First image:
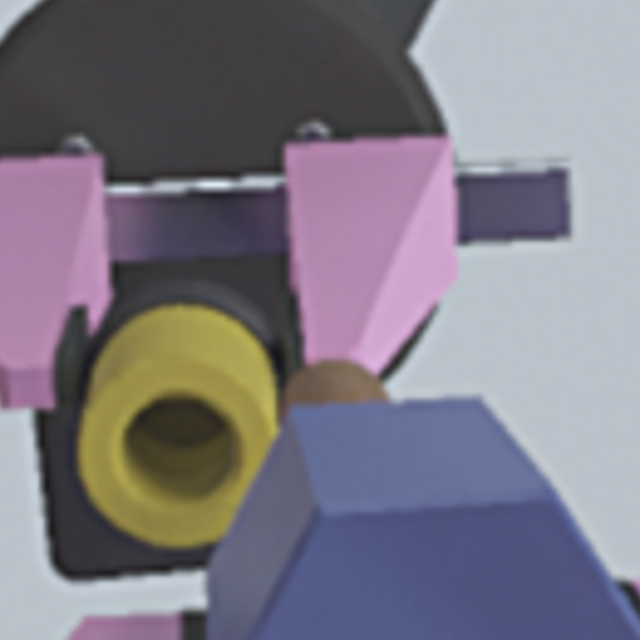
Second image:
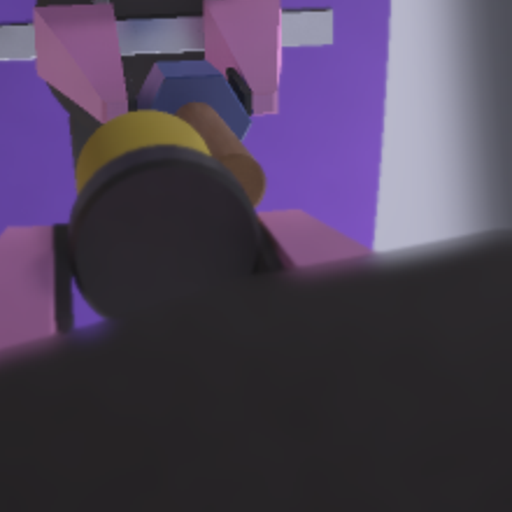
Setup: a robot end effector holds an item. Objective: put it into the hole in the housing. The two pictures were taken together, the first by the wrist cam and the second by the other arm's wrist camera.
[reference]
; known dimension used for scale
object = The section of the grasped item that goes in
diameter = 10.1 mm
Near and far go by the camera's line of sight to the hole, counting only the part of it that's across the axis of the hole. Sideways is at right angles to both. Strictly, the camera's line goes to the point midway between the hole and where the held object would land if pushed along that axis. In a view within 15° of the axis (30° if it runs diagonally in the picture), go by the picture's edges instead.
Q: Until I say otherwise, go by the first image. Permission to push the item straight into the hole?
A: No. Tilt the item's back end 5.9° further from the camera, pivoting on its tip. Shift the item 14.6 mm to the left and 6.7 mm further from the camera. Then slide it straight in.
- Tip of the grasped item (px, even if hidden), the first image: (334, 412)
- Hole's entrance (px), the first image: (177, 453)
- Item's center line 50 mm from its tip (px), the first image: (386, 545)
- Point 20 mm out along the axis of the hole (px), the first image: (170, 521)
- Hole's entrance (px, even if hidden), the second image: (144, 175)
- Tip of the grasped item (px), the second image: (235, 186)
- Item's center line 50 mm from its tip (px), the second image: (197, 129)
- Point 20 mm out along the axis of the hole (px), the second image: (132, 135)
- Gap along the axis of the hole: 10.5 mm
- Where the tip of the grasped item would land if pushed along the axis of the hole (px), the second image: (248, 210)
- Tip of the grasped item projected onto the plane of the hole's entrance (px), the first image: (329, 381)
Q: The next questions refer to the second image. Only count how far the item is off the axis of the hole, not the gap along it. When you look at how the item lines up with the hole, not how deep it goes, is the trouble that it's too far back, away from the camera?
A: Yes
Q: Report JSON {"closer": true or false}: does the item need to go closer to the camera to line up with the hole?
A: {"closer": true}
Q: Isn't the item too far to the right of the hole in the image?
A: Yes
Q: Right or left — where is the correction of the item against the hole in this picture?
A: Left
